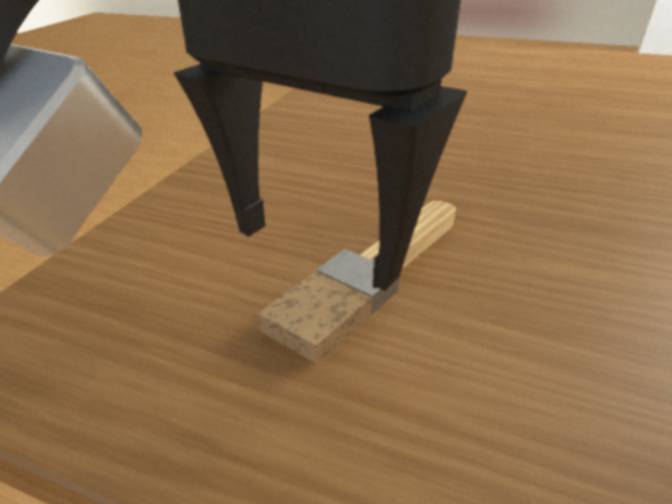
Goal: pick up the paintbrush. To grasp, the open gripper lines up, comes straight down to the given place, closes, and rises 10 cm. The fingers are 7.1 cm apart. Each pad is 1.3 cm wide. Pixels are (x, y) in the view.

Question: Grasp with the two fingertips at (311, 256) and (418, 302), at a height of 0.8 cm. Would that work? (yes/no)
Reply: yes
